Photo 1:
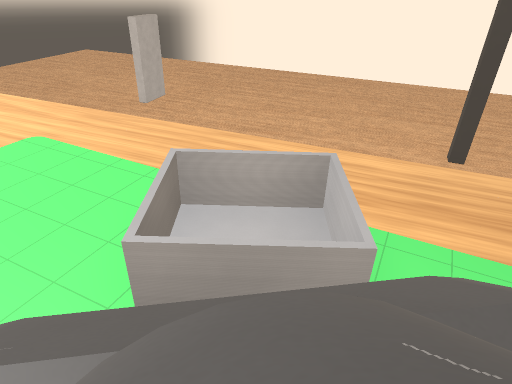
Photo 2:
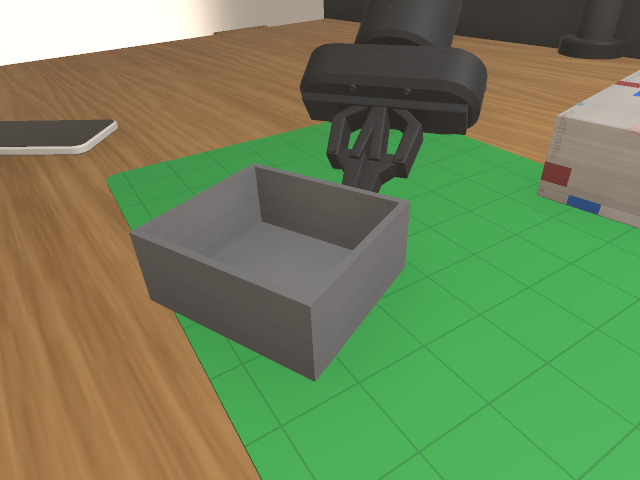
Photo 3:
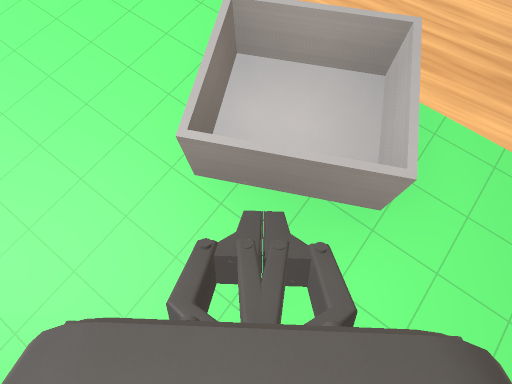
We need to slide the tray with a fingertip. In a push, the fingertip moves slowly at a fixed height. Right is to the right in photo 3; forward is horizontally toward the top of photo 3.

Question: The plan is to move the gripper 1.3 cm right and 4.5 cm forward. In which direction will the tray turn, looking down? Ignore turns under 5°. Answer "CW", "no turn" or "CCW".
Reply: no turn
